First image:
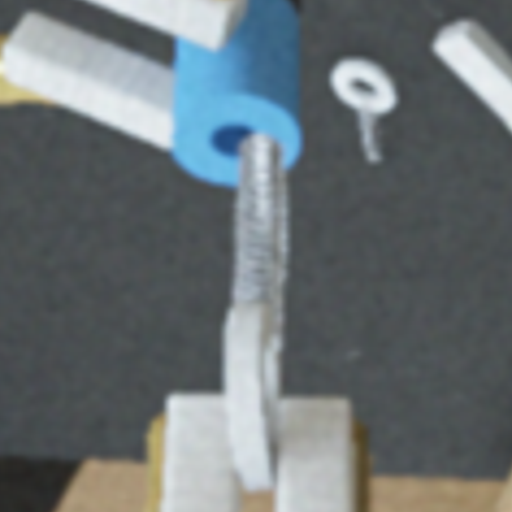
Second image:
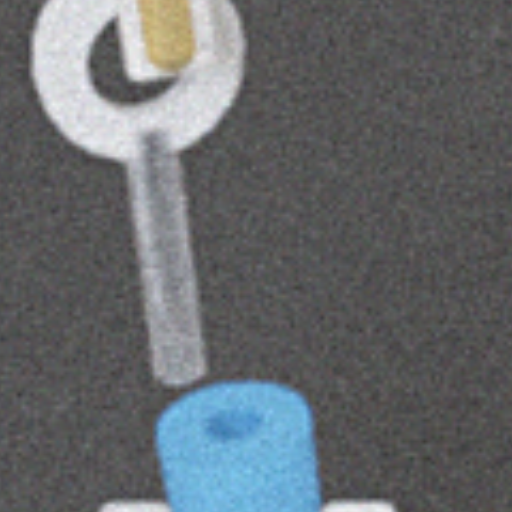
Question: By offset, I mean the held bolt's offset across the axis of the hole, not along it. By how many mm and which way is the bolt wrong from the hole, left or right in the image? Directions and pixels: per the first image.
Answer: 3.1 mm right

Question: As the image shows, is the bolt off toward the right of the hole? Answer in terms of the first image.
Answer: Yes

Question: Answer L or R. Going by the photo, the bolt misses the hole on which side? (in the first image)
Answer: R

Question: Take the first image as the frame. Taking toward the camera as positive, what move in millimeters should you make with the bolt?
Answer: -4.2 mm

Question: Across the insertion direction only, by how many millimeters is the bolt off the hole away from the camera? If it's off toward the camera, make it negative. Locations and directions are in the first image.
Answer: -4.2 mm

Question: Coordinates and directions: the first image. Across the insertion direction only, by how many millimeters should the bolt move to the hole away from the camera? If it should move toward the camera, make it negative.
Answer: +4.2 mm

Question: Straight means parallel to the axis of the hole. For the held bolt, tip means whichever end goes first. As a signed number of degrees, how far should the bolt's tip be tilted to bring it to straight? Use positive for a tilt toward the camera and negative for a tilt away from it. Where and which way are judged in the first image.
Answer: -1.7°

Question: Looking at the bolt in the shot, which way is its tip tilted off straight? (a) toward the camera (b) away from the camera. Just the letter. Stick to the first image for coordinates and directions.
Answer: a

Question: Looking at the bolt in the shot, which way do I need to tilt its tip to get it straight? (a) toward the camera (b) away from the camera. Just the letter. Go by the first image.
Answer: b
